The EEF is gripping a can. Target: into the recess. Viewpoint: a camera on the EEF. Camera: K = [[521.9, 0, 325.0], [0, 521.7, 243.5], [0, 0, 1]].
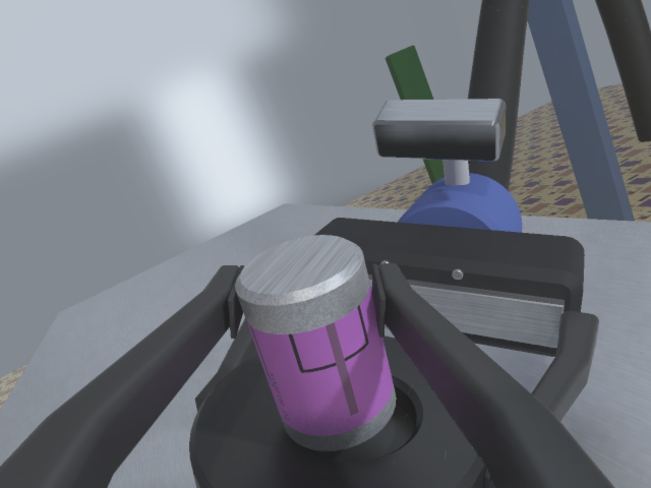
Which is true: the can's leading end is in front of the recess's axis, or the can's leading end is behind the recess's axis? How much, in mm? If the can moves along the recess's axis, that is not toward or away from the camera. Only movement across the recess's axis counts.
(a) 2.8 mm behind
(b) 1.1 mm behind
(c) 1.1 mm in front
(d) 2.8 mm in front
d
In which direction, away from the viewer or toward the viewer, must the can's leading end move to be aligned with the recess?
Away
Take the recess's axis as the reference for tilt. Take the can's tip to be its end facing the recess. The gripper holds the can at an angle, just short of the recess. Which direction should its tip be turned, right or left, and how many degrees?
Left, 9 degrees
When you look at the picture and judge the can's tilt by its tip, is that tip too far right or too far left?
The tip is too far right.
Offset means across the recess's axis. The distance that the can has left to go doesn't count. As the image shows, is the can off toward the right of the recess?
No
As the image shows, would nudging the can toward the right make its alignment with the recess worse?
No
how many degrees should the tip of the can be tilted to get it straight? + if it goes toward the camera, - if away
+3°
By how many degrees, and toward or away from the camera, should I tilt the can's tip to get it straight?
3 degrees, toward the camera.
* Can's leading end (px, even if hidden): [340, 409]
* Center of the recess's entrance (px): [354, 409]
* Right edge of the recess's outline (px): [415, 405]
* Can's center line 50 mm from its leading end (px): [299, 269]
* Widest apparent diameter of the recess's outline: 123 px
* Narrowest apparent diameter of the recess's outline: 83 px
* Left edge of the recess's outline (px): [293, 414]
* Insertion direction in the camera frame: [0.08, 0.92, 0.38]
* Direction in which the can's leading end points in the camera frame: [0.23, 0.88, 0.41]
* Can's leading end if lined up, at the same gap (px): [354, 402]
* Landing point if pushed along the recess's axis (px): [340, 416]
